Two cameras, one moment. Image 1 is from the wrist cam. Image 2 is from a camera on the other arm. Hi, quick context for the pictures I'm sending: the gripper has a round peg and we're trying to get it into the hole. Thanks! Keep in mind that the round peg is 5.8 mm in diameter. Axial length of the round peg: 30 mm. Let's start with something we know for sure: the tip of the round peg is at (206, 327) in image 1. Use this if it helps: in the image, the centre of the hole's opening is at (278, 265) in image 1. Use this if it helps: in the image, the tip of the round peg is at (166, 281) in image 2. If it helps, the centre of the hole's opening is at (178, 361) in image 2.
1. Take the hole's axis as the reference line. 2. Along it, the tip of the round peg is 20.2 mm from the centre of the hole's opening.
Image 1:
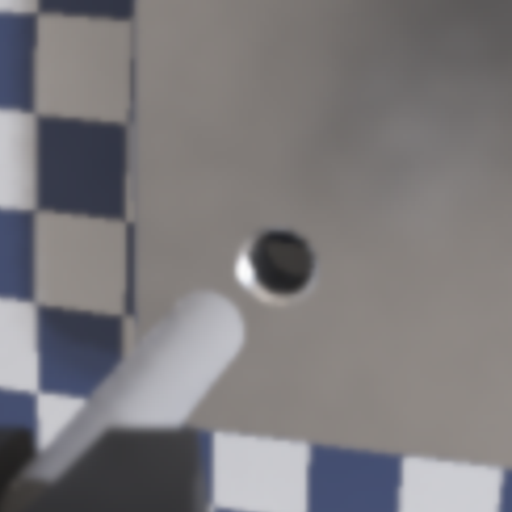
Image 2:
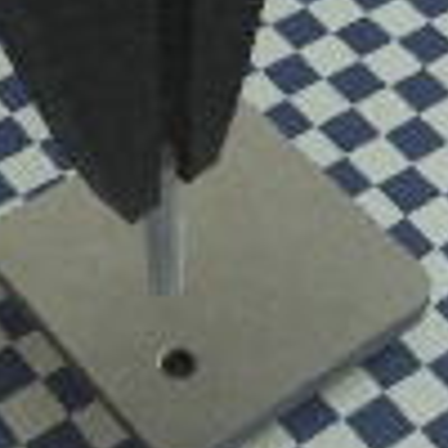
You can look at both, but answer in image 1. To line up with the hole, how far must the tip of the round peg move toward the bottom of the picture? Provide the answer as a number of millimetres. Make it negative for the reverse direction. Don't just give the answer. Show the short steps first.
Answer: Tip at (206, 327), hole at (278, 265)
Gap along the axis ≈ 20.2 mm
Pushed straight in, it lands at (283, 240)
Its miss has a component of 25.2 px toward the top of the picture
Scale that way ≈ 11.09 px/mm
Offset = 25.2 / 11.09 = 2.3 mm
So: 2.3
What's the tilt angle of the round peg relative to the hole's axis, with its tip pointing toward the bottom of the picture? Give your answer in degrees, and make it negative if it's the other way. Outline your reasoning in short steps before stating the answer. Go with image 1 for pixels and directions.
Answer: Tip at (206, 327)
10 mm back along its center line: (160, 382)
If it were straight, that would be at (160, 382)
The difference has a component of 0.0 px toward the bottom of the picture
At about 13.55 px/mm, that's 0.0 / 13.55 = 0.0 mm
Its back end leans asin(0.0 / 10) = 0° that way
So: 0
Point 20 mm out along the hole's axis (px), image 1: (202, 355)
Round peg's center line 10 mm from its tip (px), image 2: (163, 243)
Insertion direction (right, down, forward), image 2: [-0.04, 0.53, 0.85]
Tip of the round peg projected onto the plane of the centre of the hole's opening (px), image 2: (172, 351)
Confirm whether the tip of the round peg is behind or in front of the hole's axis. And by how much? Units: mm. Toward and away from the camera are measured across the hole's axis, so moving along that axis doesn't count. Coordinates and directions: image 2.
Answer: 2.2 mm behind
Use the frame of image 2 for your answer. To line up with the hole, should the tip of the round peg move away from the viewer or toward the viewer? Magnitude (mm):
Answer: 2.2 mm toward
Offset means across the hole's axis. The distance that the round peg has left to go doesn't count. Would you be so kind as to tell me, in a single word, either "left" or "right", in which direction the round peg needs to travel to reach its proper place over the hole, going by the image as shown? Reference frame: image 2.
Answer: right
